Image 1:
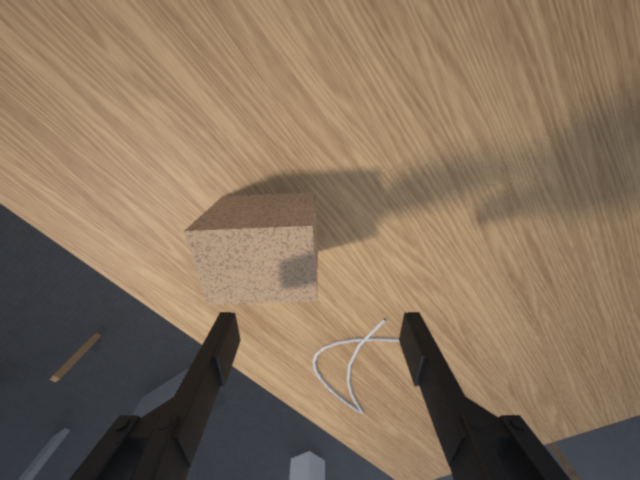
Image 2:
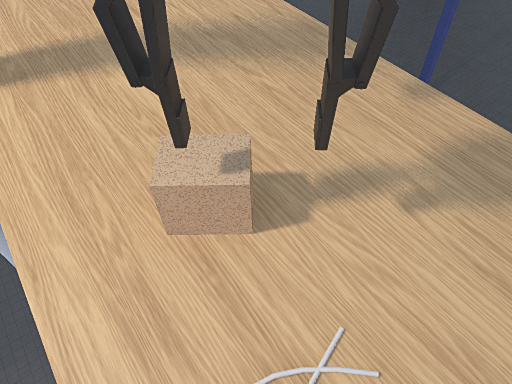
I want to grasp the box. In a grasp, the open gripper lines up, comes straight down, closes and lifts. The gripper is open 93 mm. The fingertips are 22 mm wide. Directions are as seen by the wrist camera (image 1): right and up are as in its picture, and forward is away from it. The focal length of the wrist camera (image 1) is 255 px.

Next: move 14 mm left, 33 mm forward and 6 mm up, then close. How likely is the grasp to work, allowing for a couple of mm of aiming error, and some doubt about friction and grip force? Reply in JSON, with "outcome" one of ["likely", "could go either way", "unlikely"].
{"outcome": "unlikely"}

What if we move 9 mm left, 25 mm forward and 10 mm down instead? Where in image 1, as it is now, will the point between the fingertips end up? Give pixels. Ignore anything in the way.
(306, 329)

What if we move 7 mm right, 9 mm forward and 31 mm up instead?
(330, 271)

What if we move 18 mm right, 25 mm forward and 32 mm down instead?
(347, 362)

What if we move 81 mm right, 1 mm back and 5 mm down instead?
(462, 336)

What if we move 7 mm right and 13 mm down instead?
(331, 350)

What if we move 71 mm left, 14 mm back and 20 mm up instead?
(183, 297)

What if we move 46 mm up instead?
(319, 245)

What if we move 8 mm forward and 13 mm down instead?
(319, 344)
